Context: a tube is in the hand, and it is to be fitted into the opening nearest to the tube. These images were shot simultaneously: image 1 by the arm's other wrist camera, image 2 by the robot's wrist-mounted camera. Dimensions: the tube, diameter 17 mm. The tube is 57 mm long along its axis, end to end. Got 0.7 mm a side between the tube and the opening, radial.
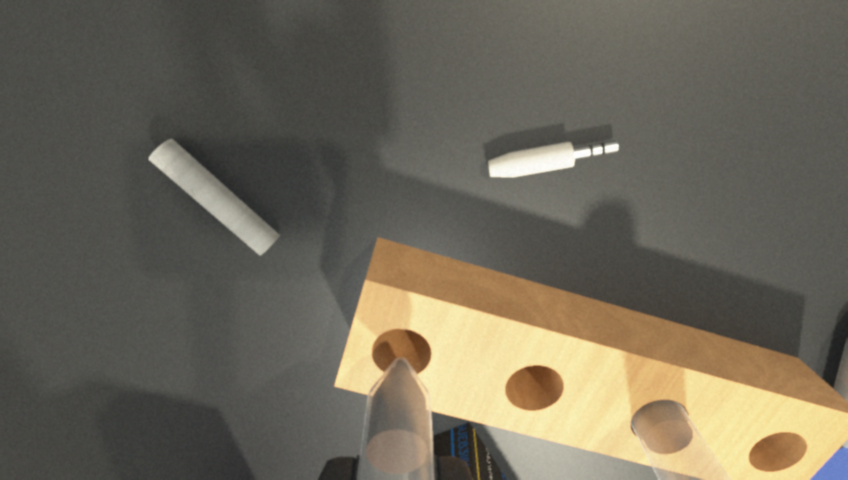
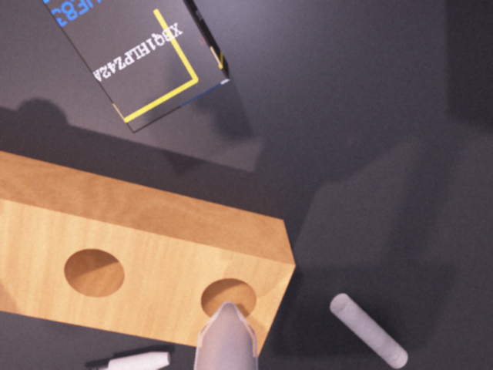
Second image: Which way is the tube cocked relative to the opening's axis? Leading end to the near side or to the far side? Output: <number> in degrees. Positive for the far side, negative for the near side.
0

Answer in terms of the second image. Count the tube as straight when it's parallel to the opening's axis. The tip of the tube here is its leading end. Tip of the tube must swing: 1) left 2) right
1

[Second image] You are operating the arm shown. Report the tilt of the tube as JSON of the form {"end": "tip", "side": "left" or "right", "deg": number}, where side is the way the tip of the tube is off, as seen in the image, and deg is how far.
{"end": "tip", "side": "right", "deg": 2}

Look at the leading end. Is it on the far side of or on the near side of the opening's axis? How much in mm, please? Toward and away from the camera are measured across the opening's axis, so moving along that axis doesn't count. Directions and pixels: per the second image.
Near side, 0.8 mm

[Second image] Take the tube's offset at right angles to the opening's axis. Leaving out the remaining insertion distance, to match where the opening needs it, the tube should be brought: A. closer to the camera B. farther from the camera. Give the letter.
B
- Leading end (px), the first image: (400, 362)
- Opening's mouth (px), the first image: (401, 353)
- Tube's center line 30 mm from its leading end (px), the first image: (397, 444)
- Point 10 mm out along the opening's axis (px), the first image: (399, 375)
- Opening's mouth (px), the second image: (228, 301)
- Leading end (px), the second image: (228, 305)
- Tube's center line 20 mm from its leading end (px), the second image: (226, 353)
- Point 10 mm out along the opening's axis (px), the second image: (229, 322)
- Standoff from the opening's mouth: 3.3 mm
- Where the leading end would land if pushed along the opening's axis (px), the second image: (228, 299)
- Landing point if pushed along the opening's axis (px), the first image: (401, 355)
